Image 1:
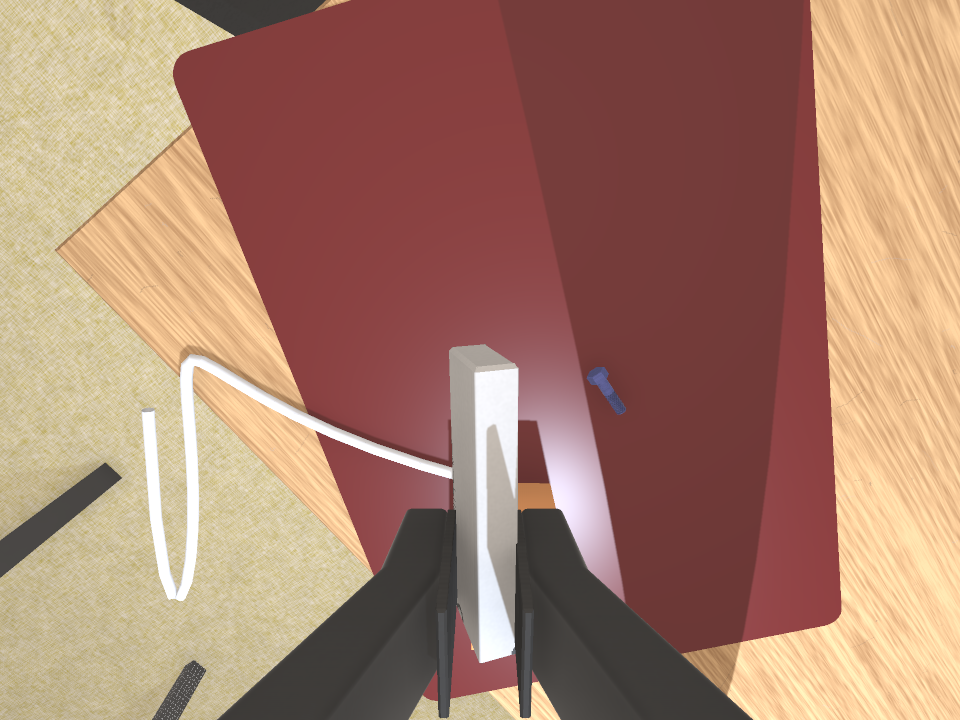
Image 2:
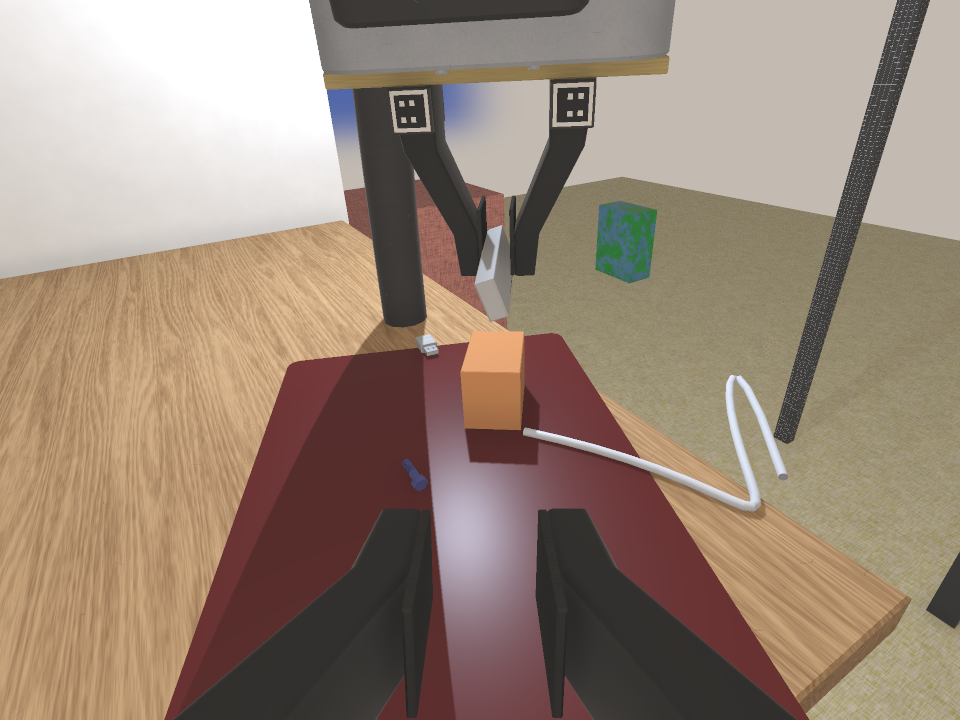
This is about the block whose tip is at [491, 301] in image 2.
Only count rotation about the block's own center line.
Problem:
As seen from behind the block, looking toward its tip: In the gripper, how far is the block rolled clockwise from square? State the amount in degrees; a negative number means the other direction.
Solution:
18

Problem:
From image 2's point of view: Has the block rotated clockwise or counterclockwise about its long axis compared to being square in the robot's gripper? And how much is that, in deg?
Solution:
counterclockwise, 18°

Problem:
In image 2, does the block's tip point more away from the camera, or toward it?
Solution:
toward

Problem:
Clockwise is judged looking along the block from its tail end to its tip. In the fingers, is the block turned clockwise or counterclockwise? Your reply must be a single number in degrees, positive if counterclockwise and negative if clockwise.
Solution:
-18

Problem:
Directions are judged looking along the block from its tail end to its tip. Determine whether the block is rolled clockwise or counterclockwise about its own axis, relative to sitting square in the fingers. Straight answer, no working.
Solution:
clockwise
